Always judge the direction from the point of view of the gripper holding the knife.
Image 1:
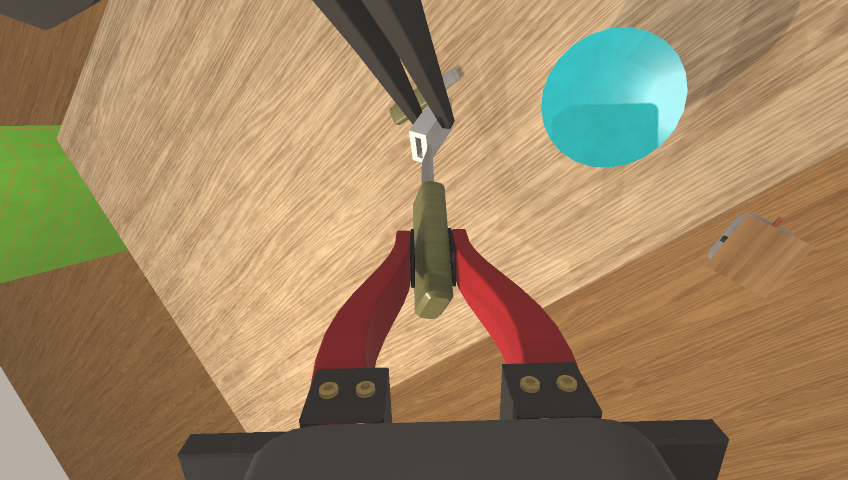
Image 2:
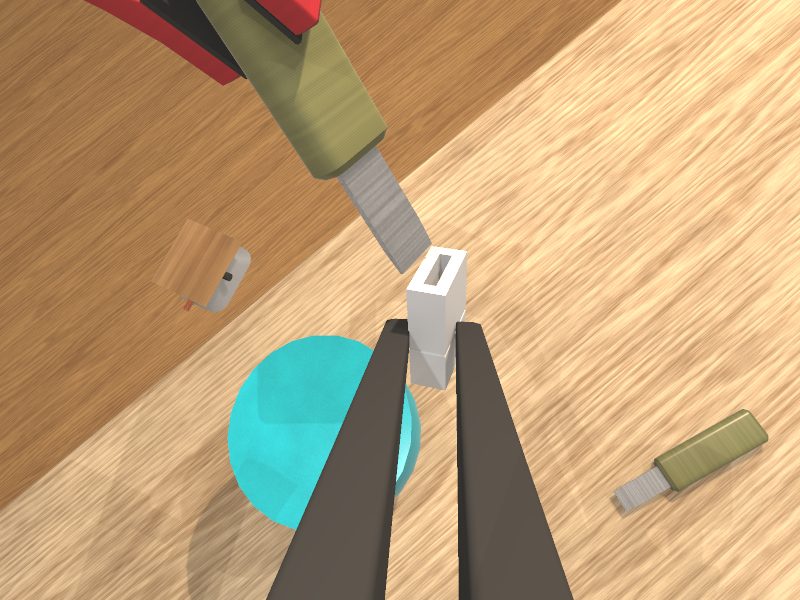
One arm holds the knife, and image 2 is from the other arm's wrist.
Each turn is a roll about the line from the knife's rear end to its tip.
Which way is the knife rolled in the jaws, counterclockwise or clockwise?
clockwise
